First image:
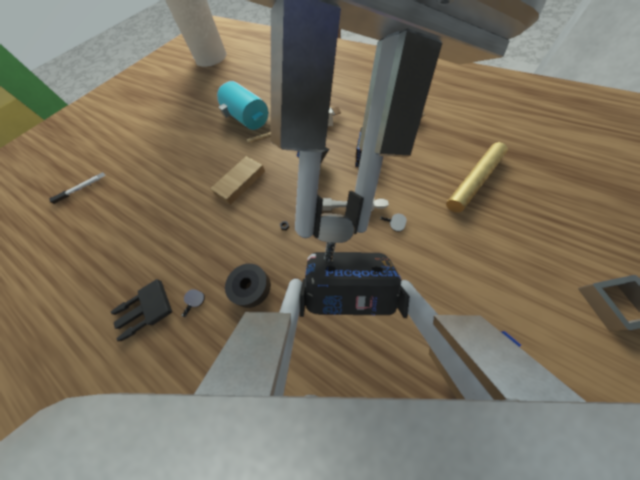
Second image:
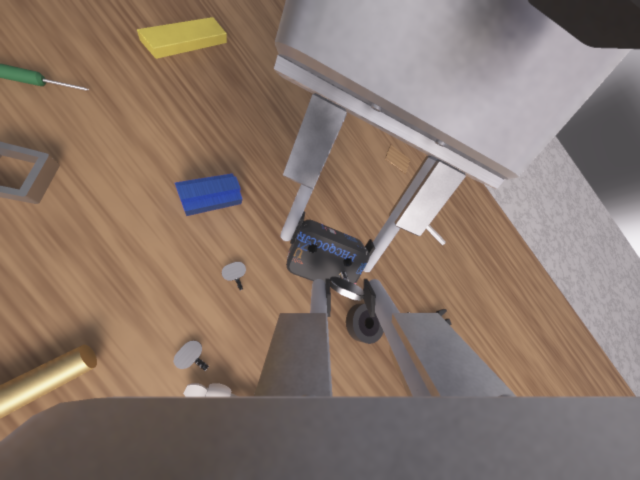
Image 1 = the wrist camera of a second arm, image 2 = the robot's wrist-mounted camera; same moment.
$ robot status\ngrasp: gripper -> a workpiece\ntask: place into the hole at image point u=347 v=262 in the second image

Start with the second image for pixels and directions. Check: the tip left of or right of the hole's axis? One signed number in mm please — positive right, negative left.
-5.5
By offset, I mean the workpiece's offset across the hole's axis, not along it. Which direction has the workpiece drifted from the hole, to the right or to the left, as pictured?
It has drifted to the left.
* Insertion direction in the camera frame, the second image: [-0.06, -0.35, 0.94]
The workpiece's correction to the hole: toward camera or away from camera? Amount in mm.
Toward camera, 7.1 mm.
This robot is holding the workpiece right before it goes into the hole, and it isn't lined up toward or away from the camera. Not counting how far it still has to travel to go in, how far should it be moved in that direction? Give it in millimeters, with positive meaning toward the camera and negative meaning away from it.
+7.1 mm
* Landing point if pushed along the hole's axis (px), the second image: x=342, y=274
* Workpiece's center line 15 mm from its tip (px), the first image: x=332, y=235
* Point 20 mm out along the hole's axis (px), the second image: x=354, y=278
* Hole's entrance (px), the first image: x=330, y=268
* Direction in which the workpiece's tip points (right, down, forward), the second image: [0.00, -0.23, 0.97]
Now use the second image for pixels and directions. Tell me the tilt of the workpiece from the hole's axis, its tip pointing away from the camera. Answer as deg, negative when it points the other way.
7.9
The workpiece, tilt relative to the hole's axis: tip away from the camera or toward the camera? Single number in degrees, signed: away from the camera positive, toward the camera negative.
7.9
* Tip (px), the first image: x=328, y=259
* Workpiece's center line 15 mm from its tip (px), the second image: x=345, y=284
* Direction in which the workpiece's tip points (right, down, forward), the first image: [-0.11, 0.88, 0.47]
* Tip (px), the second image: x=342, y=274
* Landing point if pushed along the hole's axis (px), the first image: x=328, y=260
